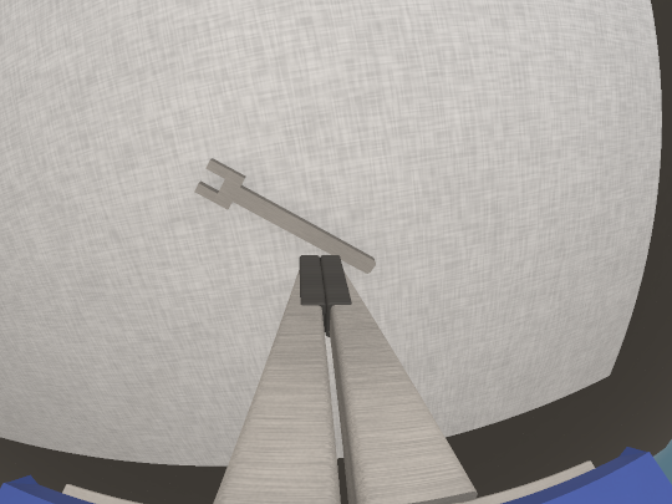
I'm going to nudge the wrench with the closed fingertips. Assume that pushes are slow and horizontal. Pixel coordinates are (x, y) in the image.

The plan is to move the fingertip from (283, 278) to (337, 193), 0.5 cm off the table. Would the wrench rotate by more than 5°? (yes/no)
yes

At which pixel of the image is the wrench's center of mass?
(283, 218)

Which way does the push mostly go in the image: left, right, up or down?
up
